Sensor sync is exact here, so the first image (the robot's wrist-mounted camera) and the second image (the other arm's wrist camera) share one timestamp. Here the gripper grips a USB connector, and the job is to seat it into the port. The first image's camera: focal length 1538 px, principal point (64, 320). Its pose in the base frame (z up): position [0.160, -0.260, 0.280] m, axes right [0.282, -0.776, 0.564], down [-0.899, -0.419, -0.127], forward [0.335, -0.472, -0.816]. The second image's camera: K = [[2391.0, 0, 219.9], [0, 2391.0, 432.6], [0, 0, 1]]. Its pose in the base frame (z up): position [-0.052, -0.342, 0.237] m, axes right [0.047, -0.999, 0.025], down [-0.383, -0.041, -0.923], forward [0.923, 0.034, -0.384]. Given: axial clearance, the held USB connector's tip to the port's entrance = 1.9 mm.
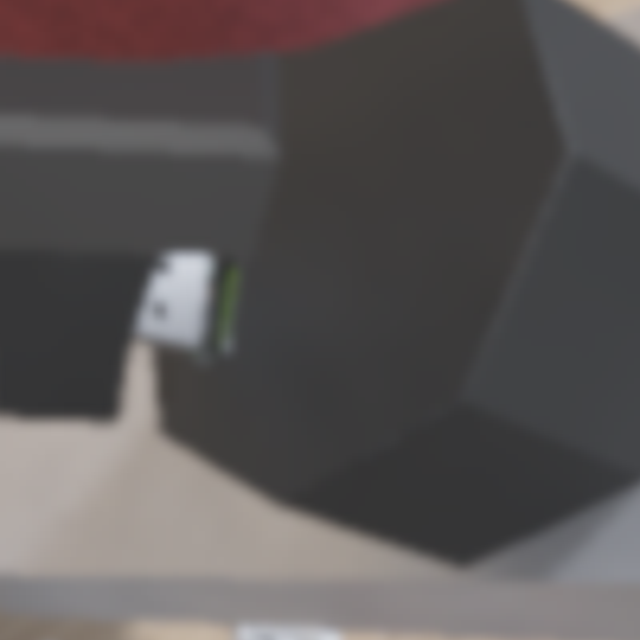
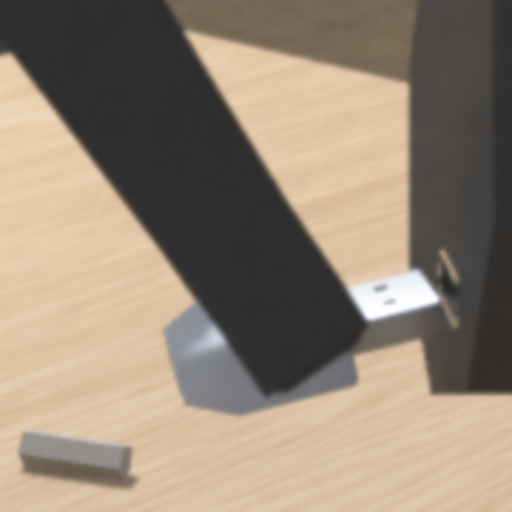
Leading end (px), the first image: (197, 302)
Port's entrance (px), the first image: (218, 305)
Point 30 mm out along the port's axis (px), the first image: (10, 218)
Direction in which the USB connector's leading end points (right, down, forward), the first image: [0.92, 0.20, 0.32]
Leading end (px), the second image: (432, 300)
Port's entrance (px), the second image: (448, 288)
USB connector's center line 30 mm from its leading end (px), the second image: (197, 360)
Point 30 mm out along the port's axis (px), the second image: (205, 288)
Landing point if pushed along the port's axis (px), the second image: (447, 300)
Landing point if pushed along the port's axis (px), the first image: (209, 307)

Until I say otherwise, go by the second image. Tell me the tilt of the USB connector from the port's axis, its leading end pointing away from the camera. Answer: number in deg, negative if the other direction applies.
-1

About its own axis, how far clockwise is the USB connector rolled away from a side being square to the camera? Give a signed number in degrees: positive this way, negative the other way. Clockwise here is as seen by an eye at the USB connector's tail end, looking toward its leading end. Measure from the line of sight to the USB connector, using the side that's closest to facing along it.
22

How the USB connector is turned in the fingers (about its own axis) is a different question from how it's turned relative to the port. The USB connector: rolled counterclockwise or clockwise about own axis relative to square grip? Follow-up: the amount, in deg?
Clockwise, 14 degrees

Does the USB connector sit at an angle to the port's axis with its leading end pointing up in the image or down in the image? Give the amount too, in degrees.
Up, 14 degrees

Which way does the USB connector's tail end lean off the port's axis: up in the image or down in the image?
Down

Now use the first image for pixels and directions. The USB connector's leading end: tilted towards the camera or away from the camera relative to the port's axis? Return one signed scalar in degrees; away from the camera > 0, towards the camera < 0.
-11

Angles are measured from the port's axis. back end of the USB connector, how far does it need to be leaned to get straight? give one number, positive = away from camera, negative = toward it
-11°
